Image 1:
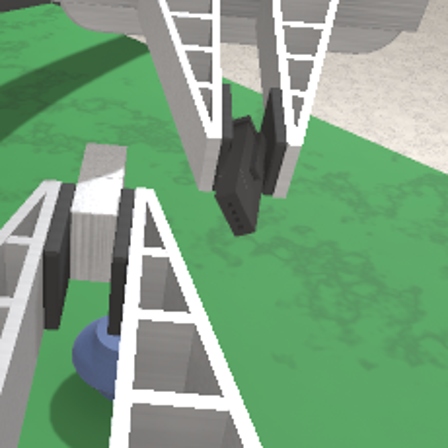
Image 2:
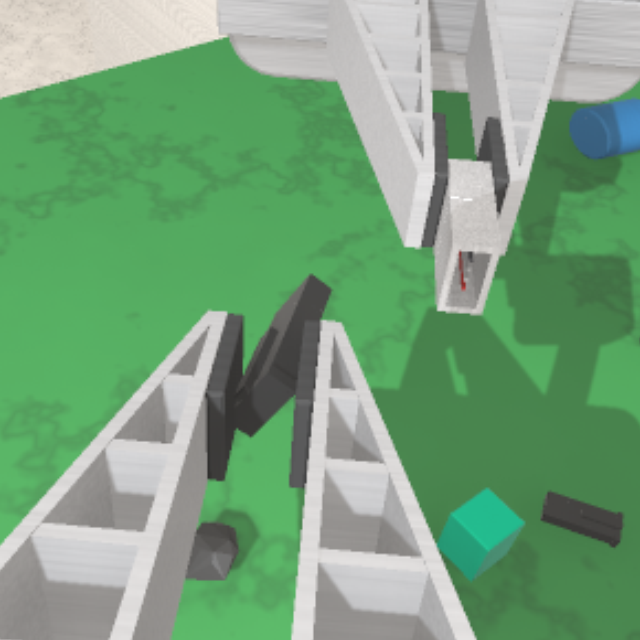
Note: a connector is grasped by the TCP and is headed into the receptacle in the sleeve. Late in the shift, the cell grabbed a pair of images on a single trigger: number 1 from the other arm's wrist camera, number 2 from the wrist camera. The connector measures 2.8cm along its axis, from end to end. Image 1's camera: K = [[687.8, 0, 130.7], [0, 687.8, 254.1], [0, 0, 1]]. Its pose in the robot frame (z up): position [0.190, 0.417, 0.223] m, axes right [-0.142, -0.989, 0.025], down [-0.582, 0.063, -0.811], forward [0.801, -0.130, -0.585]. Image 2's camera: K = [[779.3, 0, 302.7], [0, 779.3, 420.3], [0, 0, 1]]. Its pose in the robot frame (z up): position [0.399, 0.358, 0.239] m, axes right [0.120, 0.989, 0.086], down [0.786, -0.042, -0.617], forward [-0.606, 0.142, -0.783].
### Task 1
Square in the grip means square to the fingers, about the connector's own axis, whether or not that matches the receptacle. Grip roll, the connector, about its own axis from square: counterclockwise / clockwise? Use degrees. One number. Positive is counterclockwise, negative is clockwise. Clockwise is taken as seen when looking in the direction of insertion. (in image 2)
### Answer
-31
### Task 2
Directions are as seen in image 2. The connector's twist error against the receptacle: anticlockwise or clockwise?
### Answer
The twist error is clockwise.
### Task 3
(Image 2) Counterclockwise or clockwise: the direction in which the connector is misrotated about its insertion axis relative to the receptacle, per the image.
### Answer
clockwise
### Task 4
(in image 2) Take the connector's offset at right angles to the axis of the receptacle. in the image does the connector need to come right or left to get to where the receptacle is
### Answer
right
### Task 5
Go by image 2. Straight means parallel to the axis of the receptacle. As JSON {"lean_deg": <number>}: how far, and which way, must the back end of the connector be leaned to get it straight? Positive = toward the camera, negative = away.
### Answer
{"lean_deg": -8}
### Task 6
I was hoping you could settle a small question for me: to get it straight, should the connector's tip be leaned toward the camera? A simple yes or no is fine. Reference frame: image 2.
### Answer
Yes
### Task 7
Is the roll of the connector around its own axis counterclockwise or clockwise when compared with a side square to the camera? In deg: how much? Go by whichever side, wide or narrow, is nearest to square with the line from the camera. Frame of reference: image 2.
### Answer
16° clockwise
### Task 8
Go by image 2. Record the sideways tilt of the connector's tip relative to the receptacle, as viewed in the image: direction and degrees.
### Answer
Right, 8°
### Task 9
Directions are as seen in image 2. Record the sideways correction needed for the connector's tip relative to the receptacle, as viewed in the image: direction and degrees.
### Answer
Left, 8°
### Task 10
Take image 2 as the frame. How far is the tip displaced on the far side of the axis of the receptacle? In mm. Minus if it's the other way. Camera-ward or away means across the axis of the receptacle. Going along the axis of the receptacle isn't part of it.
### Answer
4
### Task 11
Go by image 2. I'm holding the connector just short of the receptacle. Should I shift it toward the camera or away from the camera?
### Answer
I should shift it toward the camera.
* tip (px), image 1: [234, 215]
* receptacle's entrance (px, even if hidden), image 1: [105, 176]
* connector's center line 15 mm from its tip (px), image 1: [243, 172]
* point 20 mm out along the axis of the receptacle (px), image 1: [113, 131]
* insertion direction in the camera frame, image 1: [-0.06, 0.59, -0.80]
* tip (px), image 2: [303, 300]
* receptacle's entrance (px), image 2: [467, 280]
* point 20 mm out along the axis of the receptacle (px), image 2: [475, 370]
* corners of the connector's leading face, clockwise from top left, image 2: [311, 272], [332, 288], [296, 327], [275, 312]
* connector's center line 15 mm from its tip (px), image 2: [281, 353]
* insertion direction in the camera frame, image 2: [0.08, -0.77, 0.63]
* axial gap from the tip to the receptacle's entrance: 1 mm
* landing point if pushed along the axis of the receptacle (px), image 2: [303, 298]
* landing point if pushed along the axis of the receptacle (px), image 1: [235, 217]
